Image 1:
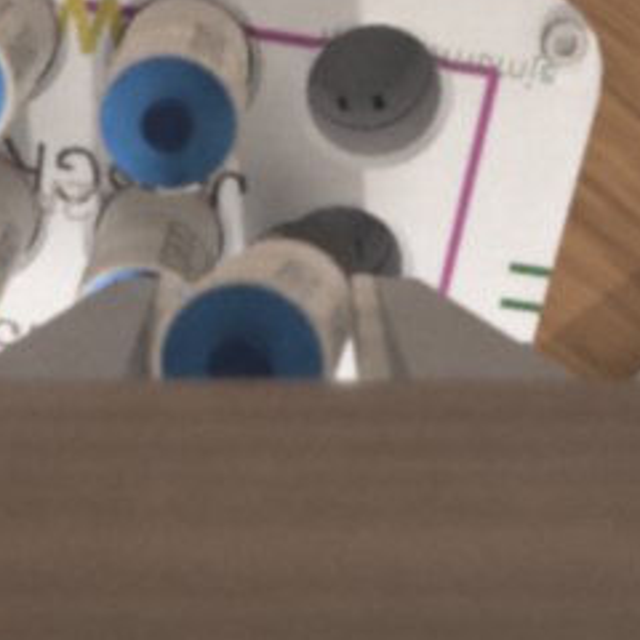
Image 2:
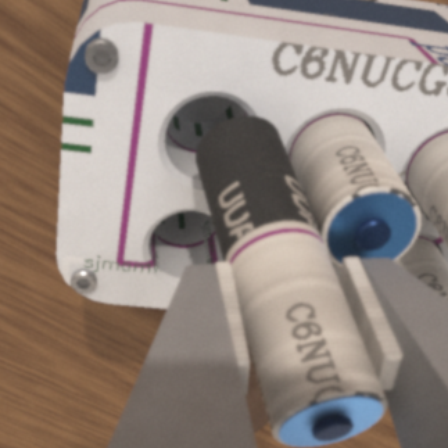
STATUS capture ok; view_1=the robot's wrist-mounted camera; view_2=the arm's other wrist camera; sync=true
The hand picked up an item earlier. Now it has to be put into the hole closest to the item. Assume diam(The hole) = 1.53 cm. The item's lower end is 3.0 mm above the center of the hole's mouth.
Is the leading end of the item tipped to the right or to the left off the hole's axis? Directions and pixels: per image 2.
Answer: left
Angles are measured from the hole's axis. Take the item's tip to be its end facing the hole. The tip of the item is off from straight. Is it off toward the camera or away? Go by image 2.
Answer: toward
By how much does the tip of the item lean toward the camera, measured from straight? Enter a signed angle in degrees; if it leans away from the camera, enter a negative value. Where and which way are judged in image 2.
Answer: 17°
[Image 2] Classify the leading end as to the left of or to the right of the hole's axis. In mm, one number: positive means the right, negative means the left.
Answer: 4.1
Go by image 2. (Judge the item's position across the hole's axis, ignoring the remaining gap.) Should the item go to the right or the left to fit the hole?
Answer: It should go to the left.
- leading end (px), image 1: [304, 280]
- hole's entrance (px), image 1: [339, 270]
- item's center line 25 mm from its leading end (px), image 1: [279, 314]
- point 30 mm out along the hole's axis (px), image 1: [355, 390]
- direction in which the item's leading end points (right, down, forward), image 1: [0.13, -0.12, 0.98]
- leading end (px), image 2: [237, 149]
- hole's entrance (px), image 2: [210, 143]
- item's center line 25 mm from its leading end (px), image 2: [277, 266]
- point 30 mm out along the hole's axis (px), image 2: [230, 241]
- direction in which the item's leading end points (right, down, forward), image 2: [-0.16, -0.81, 0.57]
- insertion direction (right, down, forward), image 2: [-0.03, -0.63, 0.77]
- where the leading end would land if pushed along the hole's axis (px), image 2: [235, 142]
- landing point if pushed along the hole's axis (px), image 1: [303, 270]
